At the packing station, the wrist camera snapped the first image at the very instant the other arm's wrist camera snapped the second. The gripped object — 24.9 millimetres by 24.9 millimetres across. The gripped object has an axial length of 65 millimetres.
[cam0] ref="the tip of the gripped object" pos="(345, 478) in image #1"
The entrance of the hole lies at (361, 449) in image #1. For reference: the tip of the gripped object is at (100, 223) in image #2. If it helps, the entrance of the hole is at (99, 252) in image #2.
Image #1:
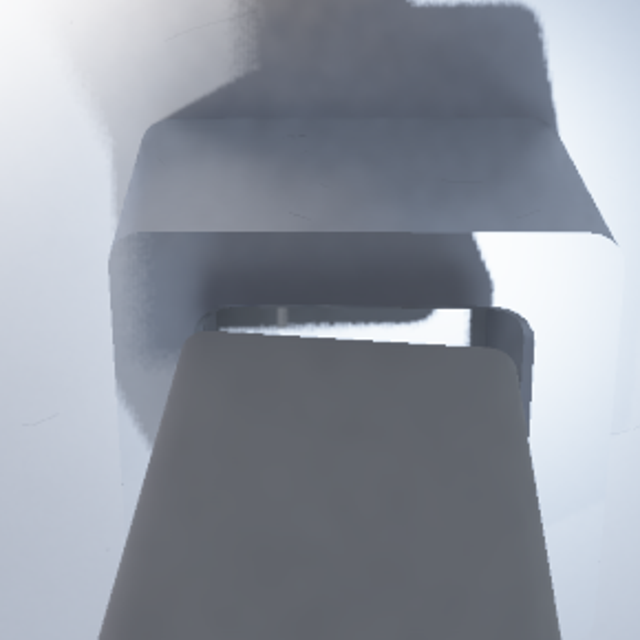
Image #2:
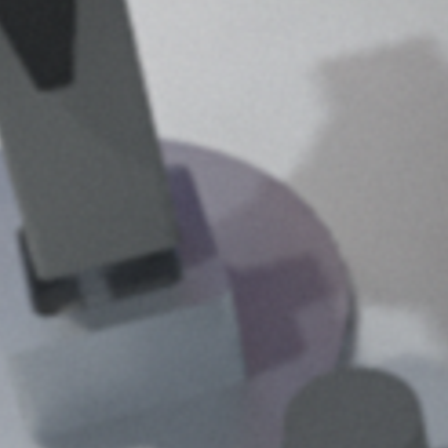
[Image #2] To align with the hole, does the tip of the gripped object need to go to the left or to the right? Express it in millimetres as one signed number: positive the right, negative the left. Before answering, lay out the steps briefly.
Tip at (100, 223), hole at (99, 252)
Gap along the axis ≈ 5.2 mm
Pushed straight in, it lands at (106, 245)
Its miss has a component of 8.9 px to the right
Scale that way ≈ 5.77 px/mm
Offset = 8.9 / 5.77 = 1.5 mm
So: -1.5

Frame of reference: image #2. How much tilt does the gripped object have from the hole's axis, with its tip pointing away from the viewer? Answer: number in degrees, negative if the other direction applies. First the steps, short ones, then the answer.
Tip at (100, 223)
20 mm back along its center line: (76, 129)
If it were straight, that would be at (78, 134)
The difference has a component of 6.1 px away from the viewer
At about 3.51 px/mm, that's 6.1 / 3.51 = 1.7 mm
Its tail end leans asin(1.7 / 20) = 5° that way, so its tip points toward the viewer
So: -5

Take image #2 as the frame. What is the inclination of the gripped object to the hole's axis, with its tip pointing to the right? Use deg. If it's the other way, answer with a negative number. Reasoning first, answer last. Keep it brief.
Tip at (100, 223)
20 mm back along its center line: (76, 129)
If it were straight, that would be at (78, 134)
The difference has a component of 0.6 px to the left
At about 6.05 px/mm, that's 0.6 / 6.05 = 0.1 mm
Its tail end leans asin(0.1 / 20) = 0° that way
So: 0

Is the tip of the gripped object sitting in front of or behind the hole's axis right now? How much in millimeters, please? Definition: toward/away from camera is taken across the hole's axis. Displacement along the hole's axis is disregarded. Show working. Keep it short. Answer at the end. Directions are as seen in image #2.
Image #2: tip at (100, 223), hole at (99, 252)
Image #1: tip at (345, 478), hole at (361, 449)
Let g be the gap along the axis, d the offset away from image #2's camera, and s the offset to the right in image #2
s ≈ 1.5 mm
In image #2 it looks 5.0 mm out along the axis: 0.76 g + 0.65 d = 5.0
In image #1 it looks -1.4 mm across the axis (right is positive): -1.0 d + 0.09 s = -1.4
Solving: g = 5.3 mm, d = 1.5 mm
So: behind, 1.5 mm
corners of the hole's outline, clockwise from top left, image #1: (200, 311), (527, 314), (511, 577), (210, 571)
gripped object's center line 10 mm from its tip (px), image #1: (339, 580)
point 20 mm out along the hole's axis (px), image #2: (76, 166)
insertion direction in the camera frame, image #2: [0.03, 0.76, 0.65]
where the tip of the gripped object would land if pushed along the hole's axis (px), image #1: (342, 432)
